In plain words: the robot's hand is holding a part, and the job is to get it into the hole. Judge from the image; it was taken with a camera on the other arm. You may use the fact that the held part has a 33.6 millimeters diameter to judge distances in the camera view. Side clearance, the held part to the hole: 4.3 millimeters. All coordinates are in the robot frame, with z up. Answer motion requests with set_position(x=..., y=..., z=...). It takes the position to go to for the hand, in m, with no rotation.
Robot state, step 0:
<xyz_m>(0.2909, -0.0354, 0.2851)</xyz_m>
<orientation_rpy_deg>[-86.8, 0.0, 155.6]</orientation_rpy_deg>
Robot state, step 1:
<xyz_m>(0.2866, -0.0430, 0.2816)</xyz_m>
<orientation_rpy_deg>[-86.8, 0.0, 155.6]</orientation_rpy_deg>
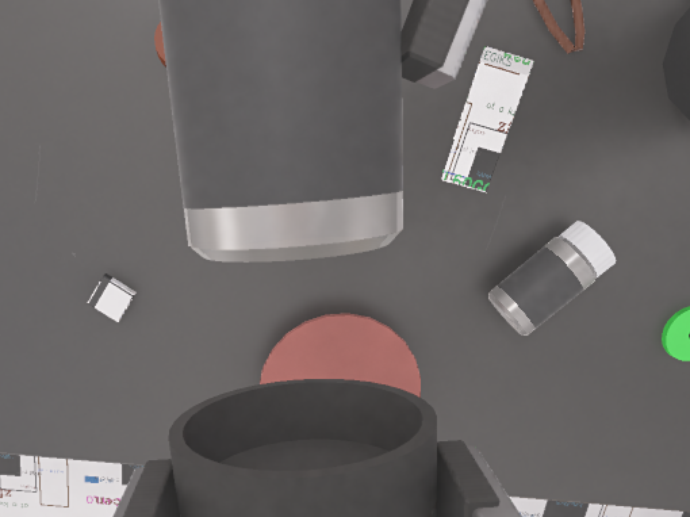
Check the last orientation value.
[-86.8, 0.0, 155.6]

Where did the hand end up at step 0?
(0.2909, -0.0354, 0.2851)

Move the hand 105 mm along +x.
set_position(x=0.3916, y=-0.0430, z=0.2816)
